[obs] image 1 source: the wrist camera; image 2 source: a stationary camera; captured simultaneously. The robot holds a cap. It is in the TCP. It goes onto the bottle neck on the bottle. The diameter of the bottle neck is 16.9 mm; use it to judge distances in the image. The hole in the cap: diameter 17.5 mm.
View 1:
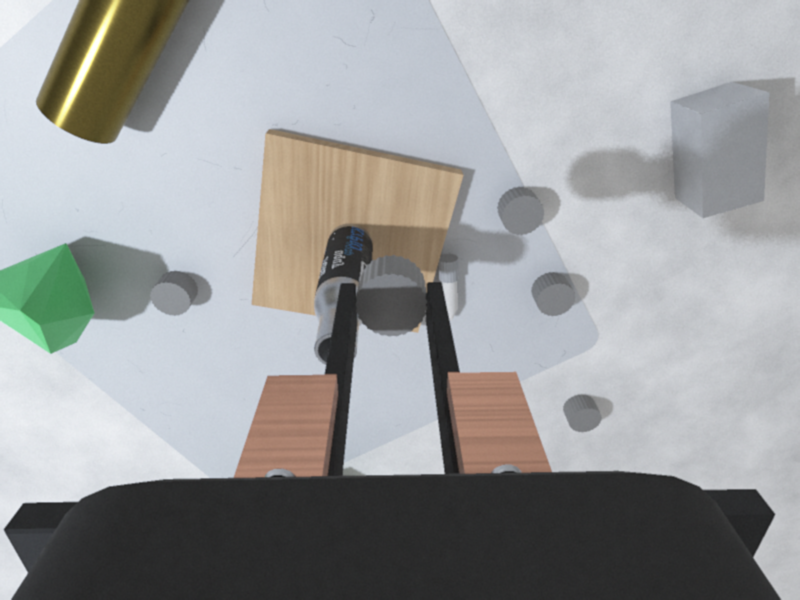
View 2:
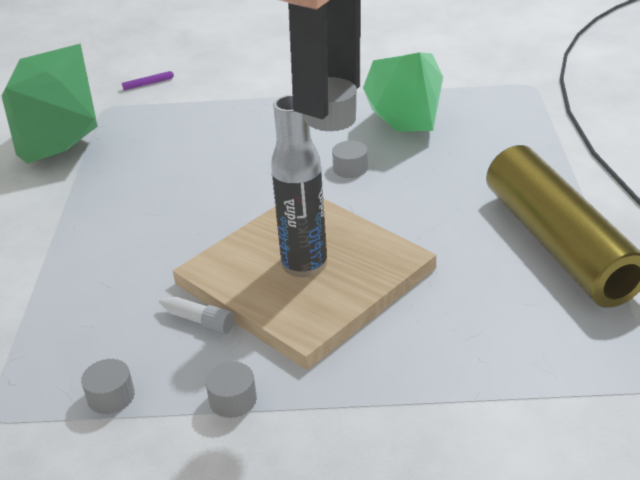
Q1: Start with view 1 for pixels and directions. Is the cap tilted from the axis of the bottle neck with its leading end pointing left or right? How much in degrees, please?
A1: Right, 1.8°

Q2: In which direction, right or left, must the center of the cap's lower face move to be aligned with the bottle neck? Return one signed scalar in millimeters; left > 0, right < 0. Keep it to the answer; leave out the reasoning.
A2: 18.7

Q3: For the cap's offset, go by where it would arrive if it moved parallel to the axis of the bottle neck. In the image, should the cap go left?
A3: Yes

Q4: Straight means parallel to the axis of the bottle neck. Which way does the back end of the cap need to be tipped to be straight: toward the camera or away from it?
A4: The back end needs to be tipped away from the camera.

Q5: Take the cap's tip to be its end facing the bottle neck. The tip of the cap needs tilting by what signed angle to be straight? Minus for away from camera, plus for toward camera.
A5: +2.6°

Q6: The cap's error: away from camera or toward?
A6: Toward the camera.

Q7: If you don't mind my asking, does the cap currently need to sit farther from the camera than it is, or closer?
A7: farther

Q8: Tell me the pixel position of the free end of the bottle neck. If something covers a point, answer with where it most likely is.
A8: (335, 351)

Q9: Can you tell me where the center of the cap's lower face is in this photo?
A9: (392, 285)

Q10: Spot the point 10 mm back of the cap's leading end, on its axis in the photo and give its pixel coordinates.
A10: (391, 299)

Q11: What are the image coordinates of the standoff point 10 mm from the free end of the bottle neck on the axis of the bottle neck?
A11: (333, 367)

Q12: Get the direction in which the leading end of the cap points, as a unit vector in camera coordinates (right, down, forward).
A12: [0.00, -0.48, 0.88]

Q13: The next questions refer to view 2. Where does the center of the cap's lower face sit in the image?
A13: (330, 118)

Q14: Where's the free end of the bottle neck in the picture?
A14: (290, 102)

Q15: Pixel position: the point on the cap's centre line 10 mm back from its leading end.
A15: (330, 98)

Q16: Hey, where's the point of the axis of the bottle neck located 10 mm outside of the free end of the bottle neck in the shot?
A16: (288, 84)

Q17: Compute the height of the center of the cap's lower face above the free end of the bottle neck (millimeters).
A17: 12.2 mm

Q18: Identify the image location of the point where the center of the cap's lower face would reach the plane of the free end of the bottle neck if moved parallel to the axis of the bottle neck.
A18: (331, 142)

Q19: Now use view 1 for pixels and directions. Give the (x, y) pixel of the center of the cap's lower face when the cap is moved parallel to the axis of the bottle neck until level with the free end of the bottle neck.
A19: (391, 268)

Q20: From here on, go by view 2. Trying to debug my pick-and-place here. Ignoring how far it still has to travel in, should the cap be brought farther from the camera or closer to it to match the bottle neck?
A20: Farther

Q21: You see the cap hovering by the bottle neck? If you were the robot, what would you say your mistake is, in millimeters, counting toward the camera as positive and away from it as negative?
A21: +38.8 mm

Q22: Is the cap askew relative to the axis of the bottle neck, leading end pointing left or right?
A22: Left

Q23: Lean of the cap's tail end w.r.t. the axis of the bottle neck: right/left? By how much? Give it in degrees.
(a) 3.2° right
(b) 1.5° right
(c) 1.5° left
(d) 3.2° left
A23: a
